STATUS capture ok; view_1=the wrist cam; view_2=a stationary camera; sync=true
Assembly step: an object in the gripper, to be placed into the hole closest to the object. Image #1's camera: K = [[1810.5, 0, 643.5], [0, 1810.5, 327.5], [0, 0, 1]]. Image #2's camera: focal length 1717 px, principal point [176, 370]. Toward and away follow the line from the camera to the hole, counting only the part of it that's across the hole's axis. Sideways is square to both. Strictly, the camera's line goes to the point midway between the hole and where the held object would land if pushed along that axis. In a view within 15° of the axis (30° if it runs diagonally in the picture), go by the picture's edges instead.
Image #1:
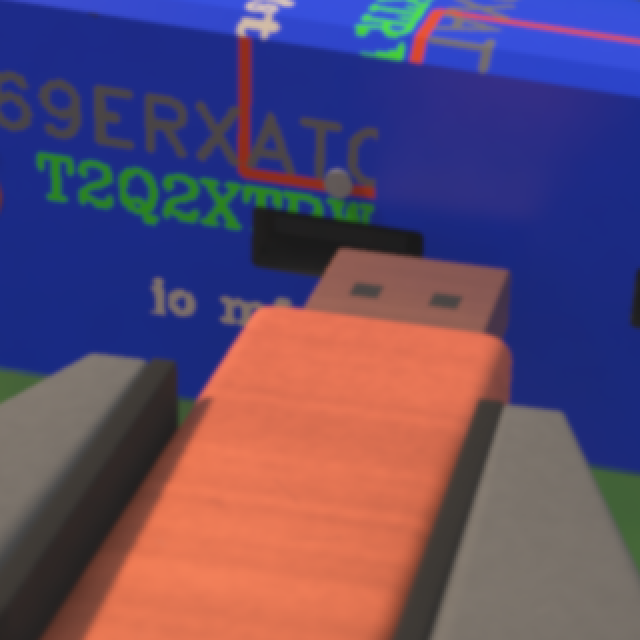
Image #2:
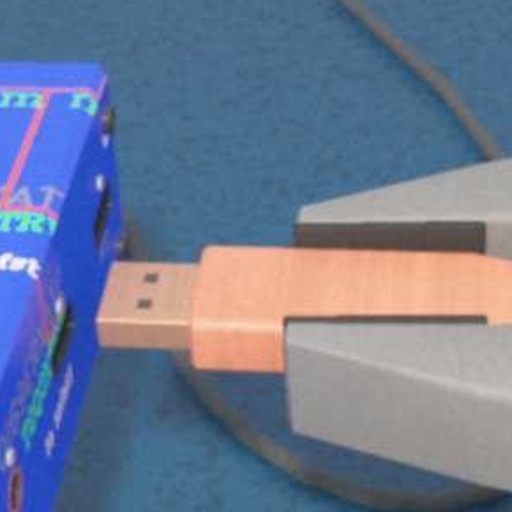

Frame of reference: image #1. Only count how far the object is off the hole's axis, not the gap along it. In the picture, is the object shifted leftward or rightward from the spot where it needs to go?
It's shifted rightward.
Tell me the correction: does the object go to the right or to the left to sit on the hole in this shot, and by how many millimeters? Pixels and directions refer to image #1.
To the left, 6.5 millimeters
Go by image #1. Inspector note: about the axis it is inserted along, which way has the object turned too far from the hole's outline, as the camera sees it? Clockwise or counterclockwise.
counterclockwise
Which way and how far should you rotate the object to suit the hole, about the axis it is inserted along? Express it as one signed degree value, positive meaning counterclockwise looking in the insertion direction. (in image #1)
-1.8°
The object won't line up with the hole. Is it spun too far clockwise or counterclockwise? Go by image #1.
It's spun 1.8° too far counterclockwise.
